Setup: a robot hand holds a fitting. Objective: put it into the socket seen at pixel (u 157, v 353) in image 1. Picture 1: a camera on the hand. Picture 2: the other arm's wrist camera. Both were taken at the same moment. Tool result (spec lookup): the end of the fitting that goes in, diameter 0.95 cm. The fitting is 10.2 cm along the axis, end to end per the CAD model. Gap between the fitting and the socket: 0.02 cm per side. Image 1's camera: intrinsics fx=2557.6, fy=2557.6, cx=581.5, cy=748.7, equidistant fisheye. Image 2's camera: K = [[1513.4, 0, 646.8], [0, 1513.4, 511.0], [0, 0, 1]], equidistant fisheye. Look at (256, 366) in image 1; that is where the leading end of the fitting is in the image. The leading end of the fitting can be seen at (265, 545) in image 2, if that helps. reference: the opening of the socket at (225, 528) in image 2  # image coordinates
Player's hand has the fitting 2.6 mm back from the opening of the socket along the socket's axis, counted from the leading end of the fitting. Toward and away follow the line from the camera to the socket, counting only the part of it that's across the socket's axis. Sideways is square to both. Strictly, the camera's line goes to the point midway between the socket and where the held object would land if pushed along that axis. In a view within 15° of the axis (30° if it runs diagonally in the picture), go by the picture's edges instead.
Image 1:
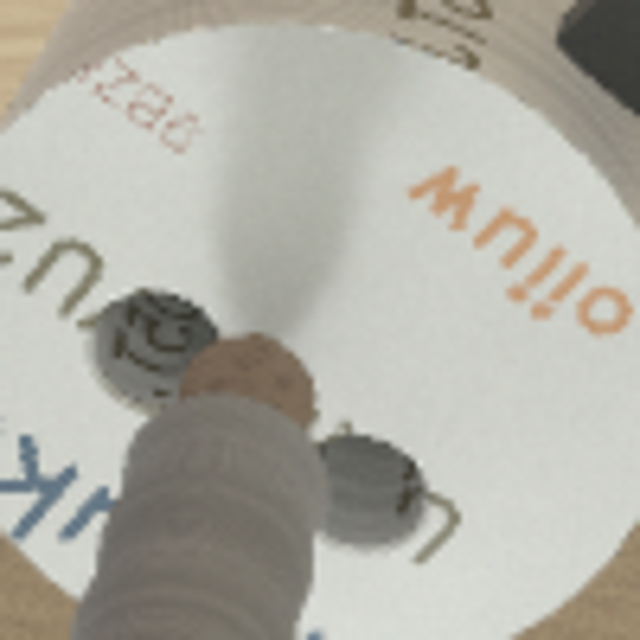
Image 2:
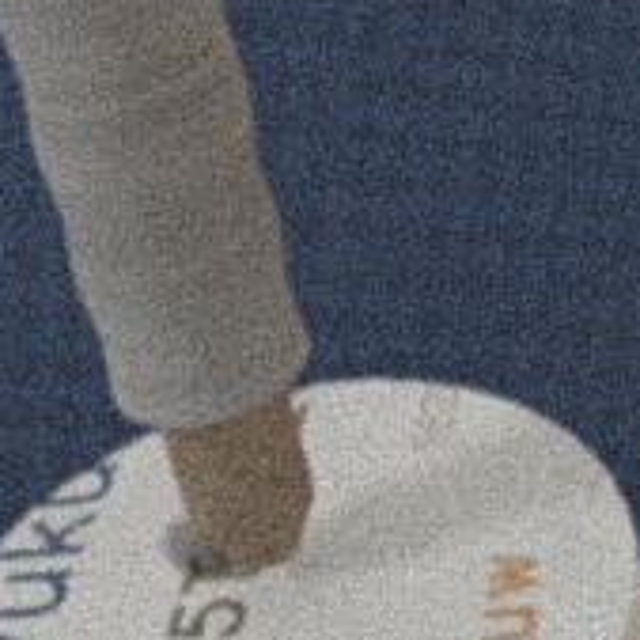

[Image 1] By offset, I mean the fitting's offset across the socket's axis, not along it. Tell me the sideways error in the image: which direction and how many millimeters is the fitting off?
Right, 7 mm

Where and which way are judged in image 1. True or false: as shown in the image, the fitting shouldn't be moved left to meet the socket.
False

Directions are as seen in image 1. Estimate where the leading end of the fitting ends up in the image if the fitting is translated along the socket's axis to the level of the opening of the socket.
(261, 348)

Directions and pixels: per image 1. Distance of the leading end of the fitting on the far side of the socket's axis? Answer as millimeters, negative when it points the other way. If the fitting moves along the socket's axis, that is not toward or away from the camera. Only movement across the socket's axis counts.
-3

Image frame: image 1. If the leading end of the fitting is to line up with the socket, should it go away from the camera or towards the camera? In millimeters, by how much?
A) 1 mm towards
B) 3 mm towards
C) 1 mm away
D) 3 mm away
D

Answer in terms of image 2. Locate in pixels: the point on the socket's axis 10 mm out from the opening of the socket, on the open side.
(187, 428)

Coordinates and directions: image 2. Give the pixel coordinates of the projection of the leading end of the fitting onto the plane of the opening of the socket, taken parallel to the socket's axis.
(275, 571)

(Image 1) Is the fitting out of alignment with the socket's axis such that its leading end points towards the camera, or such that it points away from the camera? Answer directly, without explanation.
Away

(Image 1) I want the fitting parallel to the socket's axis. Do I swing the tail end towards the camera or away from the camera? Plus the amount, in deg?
Away, 2.1 deg

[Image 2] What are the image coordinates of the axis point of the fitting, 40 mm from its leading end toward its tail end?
(122, 47)

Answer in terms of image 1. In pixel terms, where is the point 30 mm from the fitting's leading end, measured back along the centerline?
(195, 599)

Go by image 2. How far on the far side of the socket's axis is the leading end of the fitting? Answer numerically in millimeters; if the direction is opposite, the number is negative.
-7

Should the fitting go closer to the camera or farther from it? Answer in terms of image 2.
Farther
